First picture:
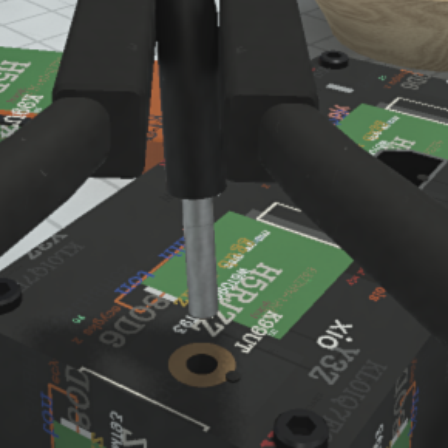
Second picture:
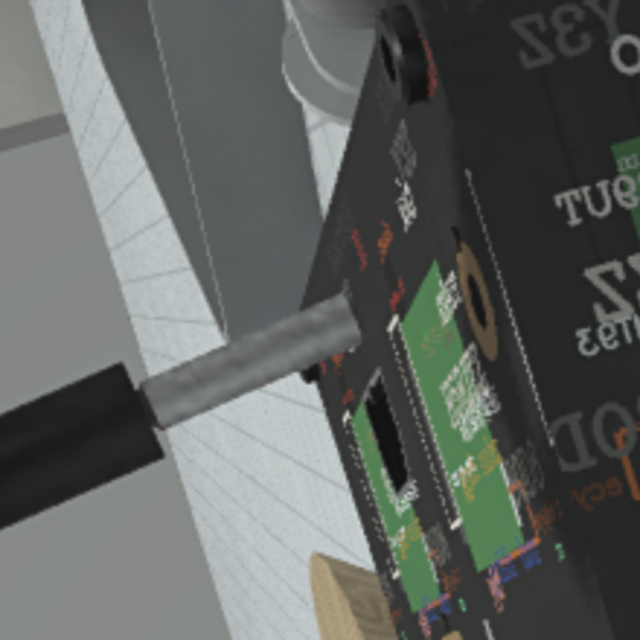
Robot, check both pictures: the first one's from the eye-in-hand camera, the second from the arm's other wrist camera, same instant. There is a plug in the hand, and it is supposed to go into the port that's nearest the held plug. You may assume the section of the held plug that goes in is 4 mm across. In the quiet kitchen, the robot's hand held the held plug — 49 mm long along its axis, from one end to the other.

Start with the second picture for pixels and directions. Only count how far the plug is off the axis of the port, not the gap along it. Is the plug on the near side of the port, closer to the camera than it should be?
Yes
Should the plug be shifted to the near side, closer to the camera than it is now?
No
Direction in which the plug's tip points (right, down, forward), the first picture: [0.06, 0.98, 0.21]
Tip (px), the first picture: [204, 314]
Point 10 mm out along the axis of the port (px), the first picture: [201, 302]
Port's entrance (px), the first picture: [201, 364]
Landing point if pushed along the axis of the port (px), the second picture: [475, 280]
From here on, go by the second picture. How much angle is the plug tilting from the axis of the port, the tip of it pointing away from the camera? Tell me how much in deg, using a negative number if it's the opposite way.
-2.5
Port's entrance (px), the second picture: [477, 302]
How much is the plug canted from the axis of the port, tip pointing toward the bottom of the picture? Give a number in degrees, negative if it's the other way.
-6.7
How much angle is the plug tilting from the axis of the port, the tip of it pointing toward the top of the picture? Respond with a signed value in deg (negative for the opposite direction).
6.7
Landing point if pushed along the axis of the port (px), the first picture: [204, 374]
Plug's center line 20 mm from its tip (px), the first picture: [195, 172]
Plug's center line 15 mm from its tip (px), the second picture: [180, 393]
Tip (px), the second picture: [358, 315]
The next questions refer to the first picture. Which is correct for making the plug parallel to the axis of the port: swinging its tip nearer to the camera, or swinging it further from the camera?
Further
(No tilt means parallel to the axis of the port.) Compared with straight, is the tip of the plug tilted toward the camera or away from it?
The tip is tilted 6.4° toward the camera.
